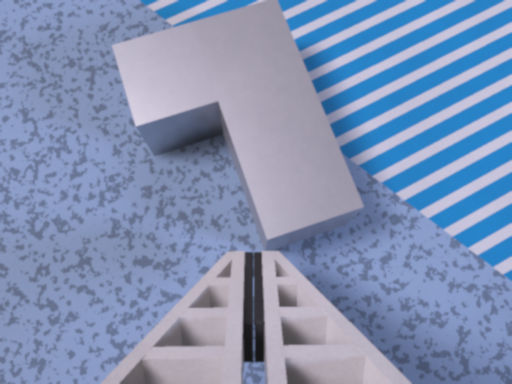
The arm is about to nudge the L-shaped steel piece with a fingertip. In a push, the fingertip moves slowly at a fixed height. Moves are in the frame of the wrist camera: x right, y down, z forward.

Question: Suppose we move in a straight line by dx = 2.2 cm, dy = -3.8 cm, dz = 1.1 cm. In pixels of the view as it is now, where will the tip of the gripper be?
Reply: (324, 140)

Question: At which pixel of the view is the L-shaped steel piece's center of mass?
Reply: (244, 117)

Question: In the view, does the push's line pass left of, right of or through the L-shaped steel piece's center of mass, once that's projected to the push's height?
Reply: Right of it

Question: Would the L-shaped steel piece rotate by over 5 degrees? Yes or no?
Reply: Yes

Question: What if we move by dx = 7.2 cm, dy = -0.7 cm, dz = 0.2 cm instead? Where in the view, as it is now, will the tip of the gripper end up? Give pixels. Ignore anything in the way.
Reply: (503, 243)
